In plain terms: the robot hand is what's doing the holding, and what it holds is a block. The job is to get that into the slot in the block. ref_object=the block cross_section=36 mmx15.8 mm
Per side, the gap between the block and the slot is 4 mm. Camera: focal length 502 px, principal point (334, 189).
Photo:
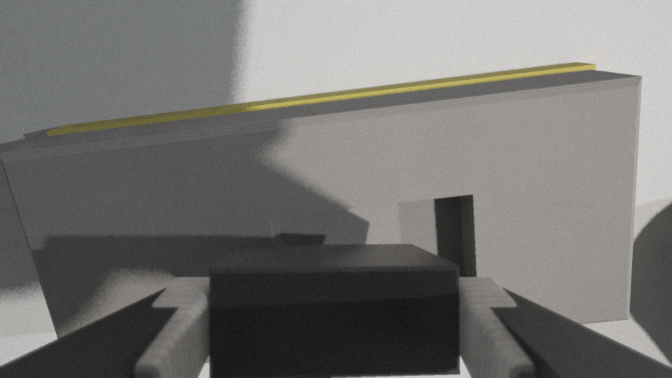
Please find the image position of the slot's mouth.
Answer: (375, 256)

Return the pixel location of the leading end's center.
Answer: (326, 281)

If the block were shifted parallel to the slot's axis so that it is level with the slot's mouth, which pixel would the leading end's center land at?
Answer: (327, 269)

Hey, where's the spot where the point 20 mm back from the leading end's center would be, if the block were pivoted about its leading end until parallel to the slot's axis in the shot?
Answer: (325, 335)

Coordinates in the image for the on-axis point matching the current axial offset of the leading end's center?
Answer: (377, 268)

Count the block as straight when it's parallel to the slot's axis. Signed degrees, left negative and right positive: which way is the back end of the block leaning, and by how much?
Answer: +4.5°

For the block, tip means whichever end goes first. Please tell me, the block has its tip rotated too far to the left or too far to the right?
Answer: Too far to the left.

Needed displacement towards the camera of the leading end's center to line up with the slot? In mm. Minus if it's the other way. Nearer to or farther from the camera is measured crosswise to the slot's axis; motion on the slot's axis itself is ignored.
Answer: 2

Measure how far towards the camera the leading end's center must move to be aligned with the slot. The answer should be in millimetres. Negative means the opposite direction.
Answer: 2

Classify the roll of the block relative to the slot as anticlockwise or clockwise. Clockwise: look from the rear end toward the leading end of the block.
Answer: Clockwise

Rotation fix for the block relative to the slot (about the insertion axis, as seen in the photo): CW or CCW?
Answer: CCW

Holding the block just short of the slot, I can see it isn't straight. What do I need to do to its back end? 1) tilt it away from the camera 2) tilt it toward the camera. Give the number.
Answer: 1

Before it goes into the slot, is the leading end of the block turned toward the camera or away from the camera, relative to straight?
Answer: away

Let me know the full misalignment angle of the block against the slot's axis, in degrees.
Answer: 18.0
